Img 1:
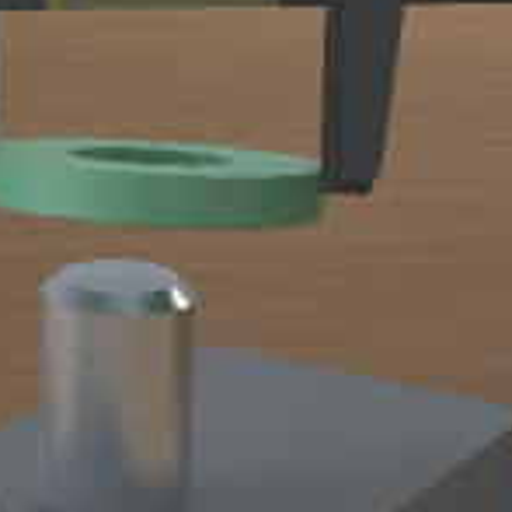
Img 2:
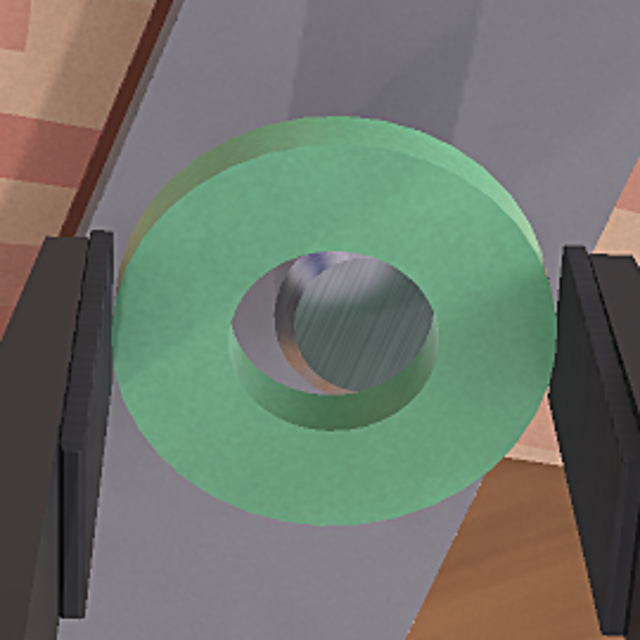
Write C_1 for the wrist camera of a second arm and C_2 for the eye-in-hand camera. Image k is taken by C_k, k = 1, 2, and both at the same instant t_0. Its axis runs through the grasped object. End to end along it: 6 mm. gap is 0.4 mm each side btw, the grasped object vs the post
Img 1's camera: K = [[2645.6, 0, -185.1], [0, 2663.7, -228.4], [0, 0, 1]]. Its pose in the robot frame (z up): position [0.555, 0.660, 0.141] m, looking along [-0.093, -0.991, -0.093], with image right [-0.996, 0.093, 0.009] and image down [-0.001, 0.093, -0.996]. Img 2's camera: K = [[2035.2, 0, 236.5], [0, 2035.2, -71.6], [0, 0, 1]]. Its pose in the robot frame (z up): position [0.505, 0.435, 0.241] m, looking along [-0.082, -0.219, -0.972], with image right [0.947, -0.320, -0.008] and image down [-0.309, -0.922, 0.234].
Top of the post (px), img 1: [119, 276]
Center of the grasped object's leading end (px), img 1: [148, 206]
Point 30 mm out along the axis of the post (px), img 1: [124, 32]
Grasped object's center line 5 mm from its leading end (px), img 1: [149, 163]
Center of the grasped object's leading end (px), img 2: [331, 308]
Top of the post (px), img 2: [366, 325]
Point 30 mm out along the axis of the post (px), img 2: [385, 471]
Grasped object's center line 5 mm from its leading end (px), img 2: [333, 337]
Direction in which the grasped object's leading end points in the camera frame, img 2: [0.01, -0.37, 0.93]
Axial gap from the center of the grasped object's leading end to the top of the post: 11 mm
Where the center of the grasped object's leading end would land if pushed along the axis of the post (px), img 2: [327, 264]
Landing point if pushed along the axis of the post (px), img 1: [146, 293]
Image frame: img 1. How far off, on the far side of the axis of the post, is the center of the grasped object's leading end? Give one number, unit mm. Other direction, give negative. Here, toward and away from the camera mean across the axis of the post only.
-7
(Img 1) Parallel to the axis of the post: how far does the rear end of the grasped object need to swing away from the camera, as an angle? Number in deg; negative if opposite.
-8
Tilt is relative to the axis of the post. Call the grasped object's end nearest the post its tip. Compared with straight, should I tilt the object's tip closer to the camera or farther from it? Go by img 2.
Farther from the camera.
